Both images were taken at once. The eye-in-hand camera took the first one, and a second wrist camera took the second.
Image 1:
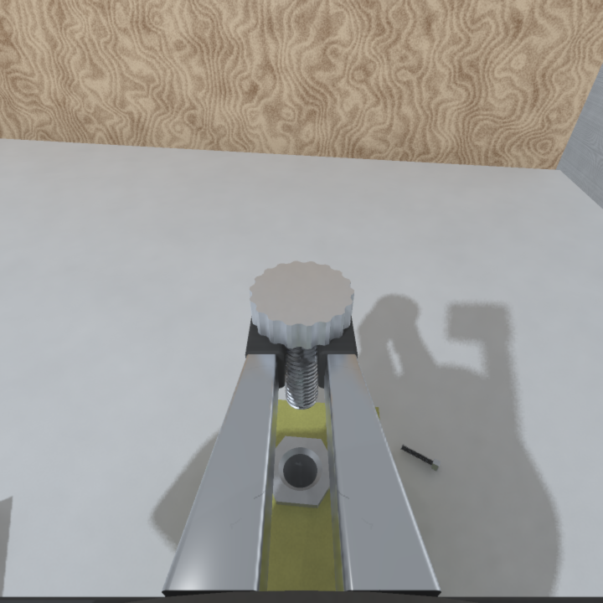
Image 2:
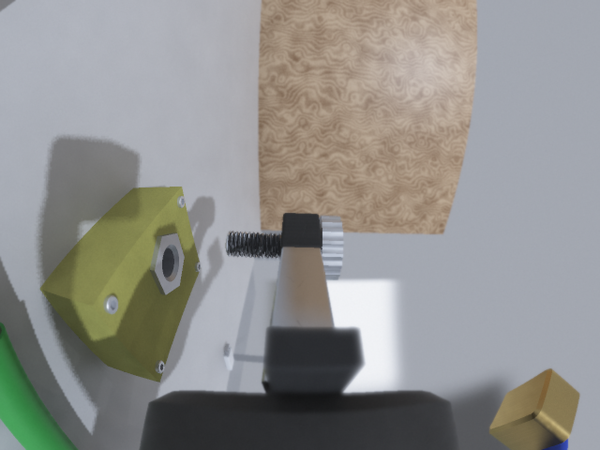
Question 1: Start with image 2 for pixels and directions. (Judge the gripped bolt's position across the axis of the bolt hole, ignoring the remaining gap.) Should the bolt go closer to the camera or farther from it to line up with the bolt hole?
Closer

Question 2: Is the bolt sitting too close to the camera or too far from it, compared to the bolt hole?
Too far

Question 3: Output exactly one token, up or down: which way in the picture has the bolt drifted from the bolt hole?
up

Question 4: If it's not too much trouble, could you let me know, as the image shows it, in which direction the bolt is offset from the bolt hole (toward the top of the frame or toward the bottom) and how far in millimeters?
Toward the top of the frame, 10.2 mm

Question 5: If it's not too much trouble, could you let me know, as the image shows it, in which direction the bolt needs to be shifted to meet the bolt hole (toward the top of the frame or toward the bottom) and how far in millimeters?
Toward the bottom of the frame, 10.2 mm
